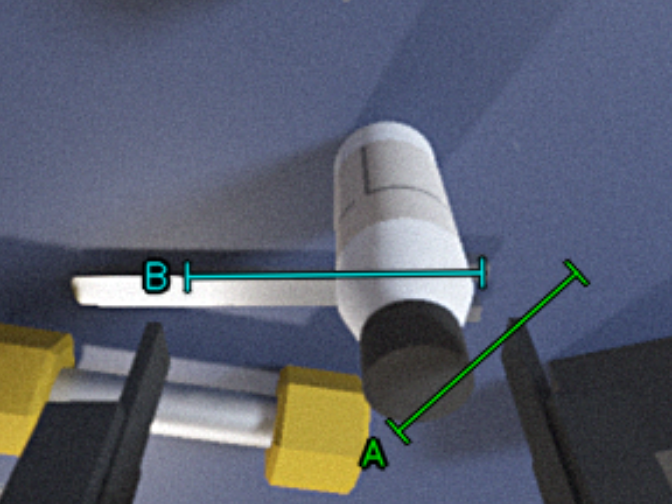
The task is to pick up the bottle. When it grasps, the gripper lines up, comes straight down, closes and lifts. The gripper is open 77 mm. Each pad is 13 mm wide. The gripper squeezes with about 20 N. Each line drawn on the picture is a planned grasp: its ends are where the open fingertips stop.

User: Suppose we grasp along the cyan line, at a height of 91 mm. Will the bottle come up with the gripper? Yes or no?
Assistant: No
